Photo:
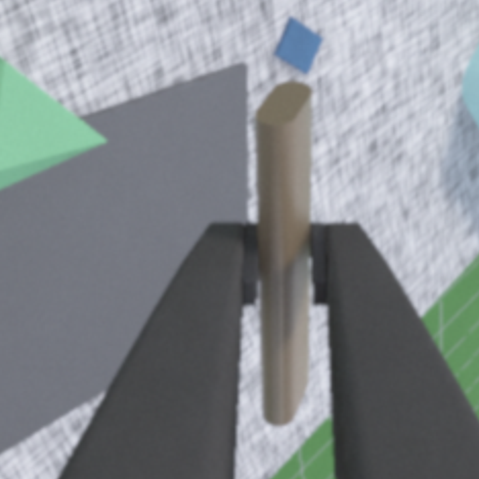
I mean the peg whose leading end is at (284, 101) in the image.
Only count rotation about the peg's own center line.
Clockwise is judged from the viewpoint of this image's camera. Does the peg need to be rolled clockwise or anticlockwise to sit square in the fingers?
Anticlockwise

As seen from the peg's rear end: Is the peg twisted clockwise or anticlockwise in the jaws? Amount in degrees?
Anticlockwise, 18.8°
